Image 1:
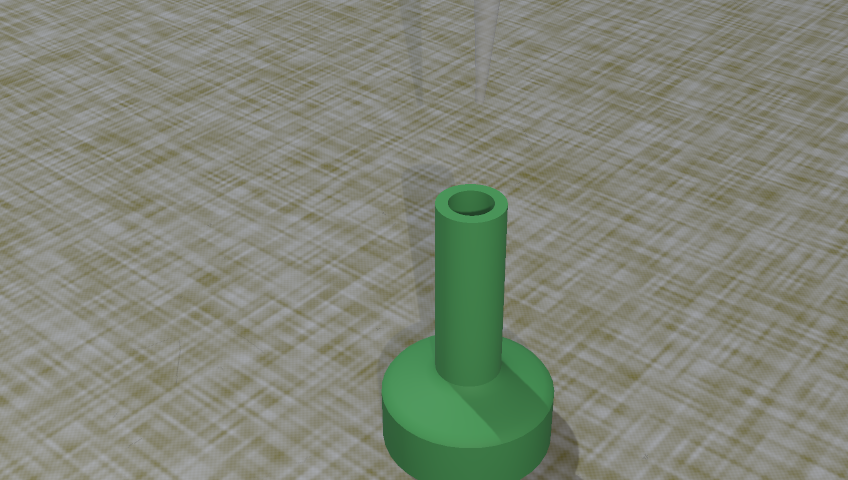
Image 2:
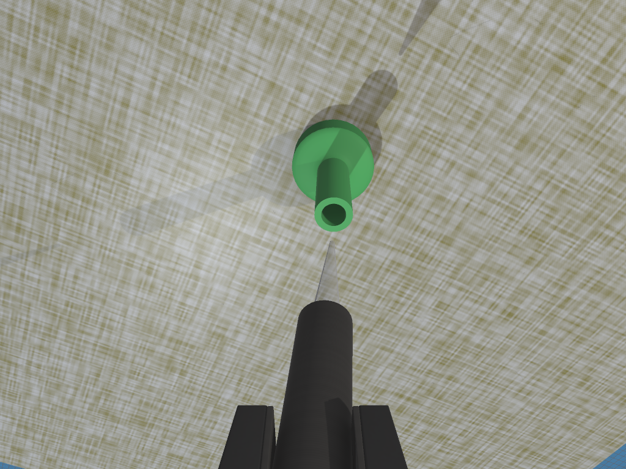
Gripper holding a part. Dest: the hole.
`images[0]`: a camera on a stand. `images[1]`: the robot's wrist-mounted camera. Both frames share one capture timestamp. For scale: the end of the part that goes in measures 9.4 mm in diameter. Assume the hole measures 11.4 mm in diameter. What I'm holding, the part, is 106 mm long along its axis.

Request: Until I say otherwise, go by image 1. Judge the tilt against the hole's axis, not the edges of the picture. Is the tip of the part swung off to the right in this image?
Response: No.
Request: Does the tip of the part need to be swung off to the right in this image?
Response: Yes.
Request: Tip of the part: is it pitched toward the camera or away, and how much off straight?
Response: Toward, 2.2°
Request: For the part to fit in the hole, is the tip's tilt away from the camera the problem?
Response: No
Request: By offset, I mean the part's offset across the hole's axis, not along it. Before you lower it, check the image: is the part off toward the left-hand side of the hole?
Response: No
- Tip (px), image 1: (479, 101)
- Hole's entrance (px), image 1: (471, 202)
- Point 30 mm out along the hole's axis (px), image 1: (473, 90)
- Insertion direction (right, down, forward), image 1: [0.01, 0.83, 0.56]
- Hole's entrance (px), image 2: (333, 214)
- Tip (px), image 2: (332, 242)
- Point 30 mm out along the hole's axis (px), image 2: (334, 249)
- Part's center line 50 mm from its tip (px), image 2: (325, 321)
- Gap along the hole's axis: 27 mm
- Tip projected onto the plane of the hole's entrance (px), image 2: (331, 212)
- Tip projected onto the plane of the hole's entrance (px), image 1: (477, 201)
